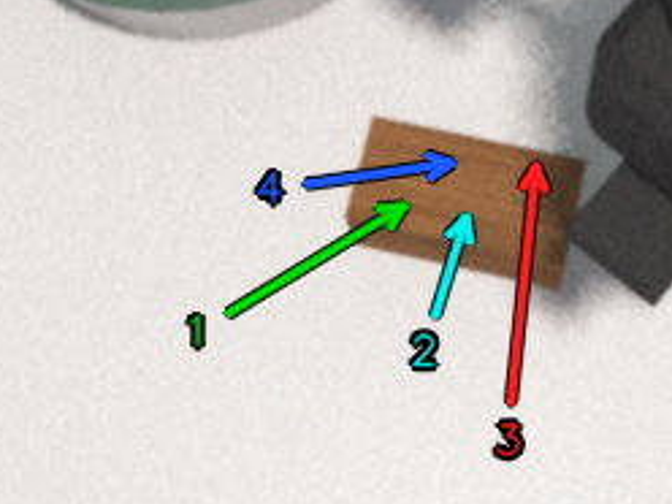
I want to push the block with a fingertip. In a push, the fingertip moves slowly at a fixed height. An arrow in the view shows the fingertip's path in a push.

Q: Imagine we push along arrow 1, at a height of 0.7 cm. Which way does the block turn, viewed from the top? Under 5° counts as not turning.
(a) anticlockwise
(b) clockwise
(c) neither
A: b
